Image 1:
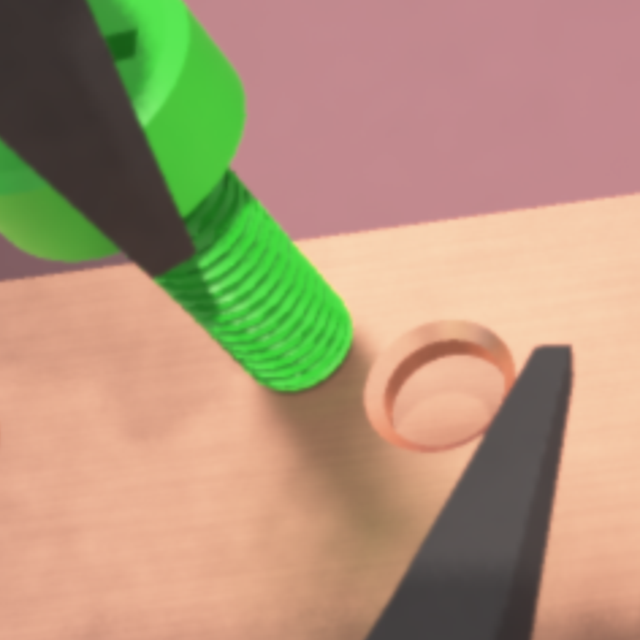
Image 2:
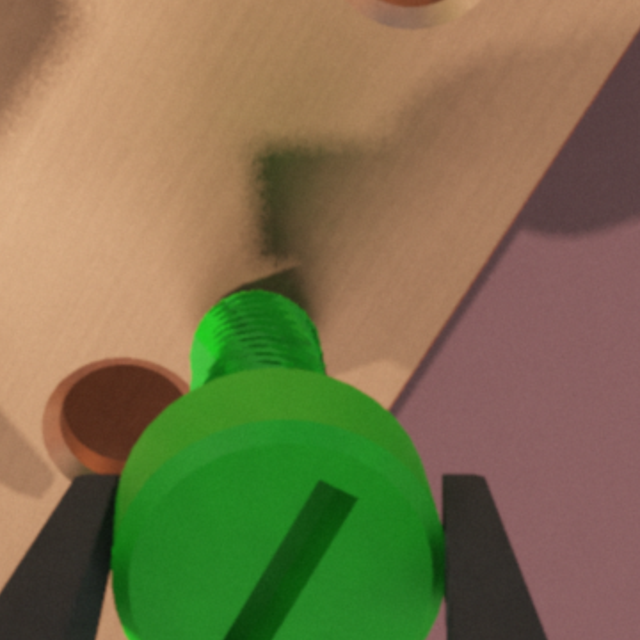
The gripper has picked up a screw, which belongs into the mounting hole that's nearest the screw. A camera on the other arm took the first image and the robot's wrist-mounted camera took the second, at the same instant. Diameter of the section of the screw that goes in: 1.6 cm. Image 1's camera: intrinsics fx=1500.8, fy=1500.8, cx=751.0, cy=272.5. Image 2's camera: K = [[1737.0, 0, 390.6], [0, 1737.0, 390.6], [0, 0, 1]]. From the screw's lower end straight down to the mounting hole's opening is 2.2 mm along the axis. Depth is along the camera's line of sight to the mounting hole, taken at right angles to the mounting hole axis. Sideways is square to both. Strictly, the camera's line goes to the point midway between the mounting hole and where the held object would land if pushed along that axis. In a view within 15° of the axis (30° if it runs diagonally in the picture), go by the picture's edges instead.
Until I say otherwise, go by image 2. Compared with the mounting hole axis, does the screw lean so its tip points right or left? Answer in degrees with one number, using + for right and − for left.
-1
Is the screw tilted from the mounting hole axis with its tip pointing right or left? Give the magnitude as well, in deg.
1° left
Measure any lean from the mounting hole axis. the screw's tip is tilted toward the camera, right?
no
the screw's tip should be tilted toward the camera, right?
yes
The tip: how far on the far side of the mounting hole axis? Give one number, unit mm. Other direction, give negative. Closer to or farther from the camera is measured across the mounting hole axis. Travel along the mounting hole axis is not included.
-13.5
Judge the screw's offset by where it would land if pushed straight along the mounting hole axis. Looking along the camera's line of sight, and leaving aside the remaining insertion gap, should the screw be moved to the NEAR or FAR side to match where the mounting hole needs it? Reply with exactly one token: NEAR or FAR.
FAR
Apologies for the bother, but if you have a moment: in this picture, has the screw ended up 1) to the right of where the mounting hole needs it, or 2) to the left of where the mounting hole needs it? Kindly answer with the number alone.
1
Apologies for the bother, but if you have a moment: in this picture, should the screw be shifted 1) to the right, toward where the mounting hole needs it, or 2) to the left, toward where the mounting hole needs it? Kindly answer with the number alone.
2
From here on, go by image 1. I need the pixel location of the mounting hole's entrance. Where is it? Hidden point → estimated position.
(440, 384)
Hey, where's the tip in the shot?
(301, 342)
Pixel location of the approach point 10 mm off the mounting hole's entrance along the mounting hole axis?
(420, 345)
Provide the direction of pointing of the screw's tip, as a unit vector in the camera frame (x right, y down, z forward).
[0.19, 0.52, 0.83]
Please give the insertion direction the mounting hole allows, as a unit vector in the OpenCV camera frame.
[0.08, 0.56, 0.83]
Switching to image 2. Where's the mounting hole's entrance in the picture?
(125, 430)
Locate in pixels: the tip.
(255, 349)
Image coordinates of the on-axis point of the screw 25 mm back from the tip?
(264, 430)
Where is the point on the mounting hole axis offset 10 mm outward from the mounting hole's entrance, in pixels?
(120, 471)
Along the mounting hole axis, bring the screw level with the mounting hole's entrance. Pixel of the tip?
(255, 341)
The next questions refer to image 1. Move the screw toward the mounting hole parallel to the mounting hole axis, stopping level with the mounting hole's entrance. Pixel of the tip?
(306, 350)
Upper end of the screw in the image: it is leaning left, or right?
left
